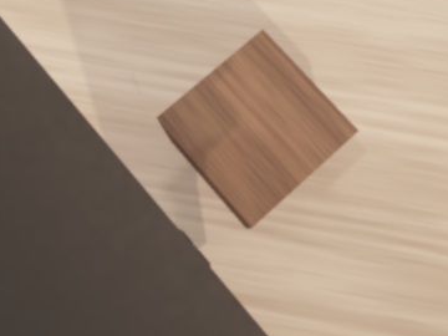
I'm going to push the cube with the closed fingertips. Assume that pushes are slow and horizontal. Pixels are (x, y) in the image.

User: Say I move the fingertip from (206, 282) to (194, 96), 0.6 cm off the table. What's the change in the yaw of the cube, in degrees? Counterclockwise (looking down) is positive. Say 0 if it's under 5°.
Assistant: -21

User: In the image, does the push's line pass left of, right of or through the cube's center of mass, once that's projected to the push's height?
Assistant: Left of it

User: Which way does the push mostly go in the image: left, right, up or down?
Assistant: up
